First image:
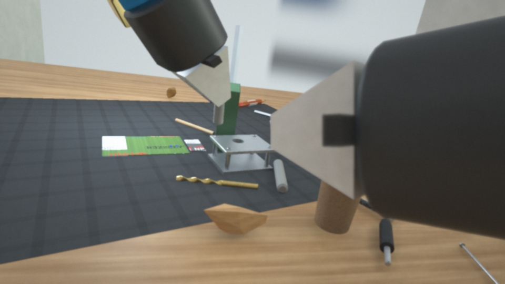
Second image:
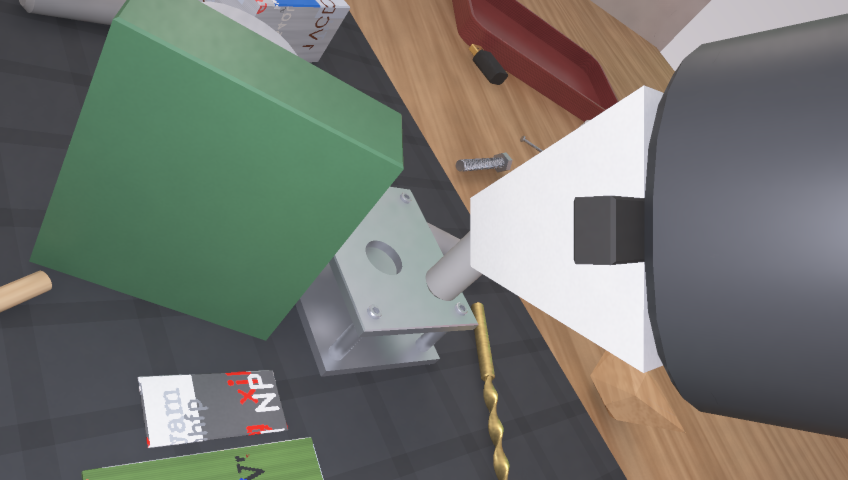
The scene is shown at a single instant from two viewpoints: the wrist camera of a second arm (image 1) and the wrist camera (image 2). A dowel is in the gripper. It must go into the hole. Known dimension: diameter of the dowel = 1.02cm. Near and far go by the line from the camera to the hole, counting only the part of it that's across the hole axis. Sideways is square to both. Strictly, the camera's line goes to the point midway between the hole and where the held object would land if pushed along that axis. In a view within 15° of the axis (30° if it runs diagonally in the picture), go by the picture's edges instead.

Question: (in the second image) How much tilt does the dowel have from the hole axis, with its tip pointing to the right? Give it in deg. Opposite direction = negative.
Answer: -2
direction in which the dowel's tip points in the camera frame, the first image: [-0.11, 0.93, 0.35]
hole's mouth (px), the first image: (238, 140)
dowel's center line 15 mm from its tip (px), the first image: (219, 109)
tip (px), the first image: (217, 124)
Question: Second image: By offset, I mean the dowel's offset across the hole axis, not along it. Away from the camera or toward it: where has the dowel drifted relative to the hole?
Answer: Toward it
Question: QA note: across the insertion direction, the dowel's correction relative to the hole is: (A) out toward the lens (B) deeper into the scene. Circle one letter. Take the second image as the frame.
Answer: B
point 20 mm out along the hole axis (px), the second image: (421, 215)
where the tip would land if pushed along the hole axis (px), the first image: (216, 140)
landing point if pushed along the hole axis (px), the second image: (402, 323)
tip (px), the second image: (437, 288)
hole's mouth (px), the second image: (384, 257)
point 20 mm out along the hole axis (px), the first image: (240, 122)
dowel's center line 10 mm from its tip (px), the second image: (460, 267)
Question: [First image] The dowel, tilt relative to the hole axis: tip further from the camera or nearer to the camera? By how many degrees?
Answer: further, 1°
